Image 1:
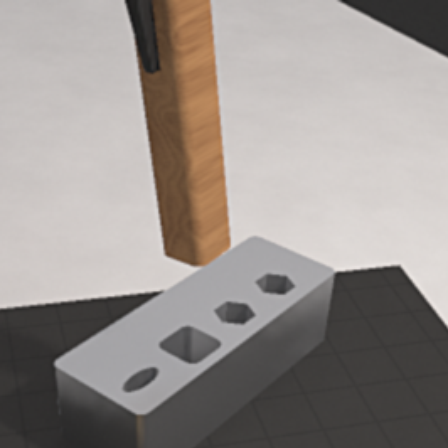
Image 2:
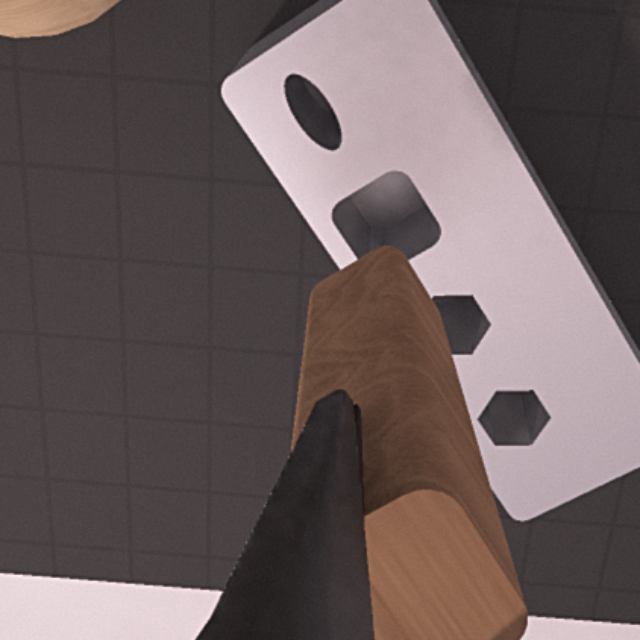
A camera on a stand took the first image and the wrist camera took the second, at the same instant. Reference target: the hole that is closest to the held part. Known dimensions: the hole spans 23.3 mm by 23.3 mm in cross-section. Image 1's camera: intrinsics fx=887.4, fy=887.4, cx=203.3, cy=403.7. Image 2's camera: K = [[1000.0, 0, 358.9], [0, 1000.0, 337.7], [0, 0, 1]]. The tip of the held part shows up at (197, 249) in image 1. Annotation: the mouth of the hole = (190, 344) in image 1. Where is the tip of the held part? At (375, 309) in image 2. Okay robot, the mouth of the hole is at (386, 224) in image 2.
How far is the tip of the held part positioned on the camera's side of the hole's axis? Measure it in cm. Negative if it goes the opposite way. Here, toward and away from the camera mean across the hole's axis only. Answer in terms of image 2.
-0.1
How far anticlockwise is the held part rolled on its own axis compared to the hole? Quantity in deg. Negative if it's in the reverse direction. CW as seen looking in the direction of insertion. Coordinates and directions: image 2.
-1
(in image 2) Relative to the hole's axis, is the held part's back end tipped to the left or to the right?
Right
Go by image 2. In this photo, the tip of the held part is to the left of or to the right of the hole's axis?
Left
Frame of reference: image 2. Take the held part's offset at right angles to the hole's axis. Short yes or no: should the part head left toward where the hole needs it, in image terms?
No
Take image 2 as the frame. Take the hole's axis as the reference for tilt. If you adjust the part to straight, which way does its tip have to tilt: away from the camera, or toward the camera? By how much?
Toward the camera, 7 degrees
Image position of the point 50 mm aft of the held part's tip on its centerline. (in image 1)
(185, 137)
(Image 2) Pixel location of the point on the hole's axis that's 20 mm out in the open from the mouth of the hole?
(385, 251)
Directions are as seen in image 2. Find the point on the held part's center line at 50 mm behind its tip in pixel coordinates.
(383, 398)
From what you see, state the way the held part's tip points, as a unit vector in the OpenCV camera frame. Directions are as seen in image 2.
[-0.01, -0.32, 0.95]
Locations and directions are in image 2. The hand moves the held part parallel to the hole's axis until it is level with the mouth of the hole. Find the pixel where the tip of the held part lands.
(380, 228)
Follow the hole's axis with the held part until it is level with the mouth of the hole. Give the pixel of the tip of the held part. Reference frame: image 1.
(193, 346)
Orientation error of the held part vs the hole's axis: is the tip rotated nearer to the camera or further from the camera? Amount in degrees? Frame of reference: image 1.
0°
